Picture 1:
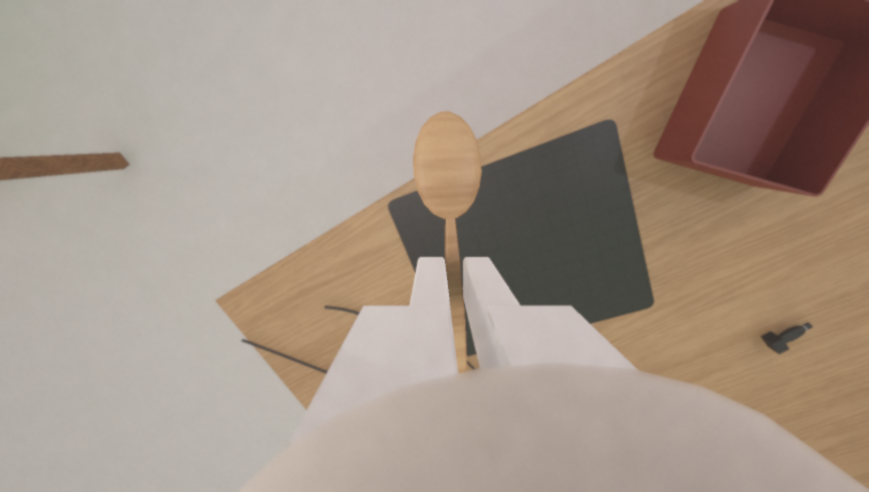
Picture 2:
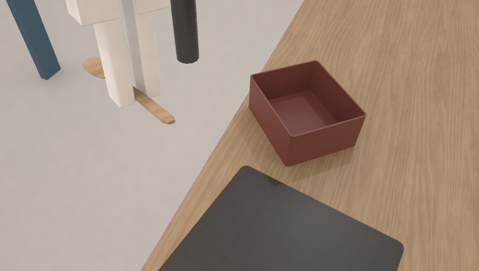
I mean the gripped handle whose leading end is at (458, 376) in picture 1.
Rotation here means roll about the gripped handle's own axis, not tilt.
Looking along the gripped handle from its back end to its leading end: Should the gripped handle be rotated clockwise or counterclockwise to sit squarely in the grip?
Clockwise
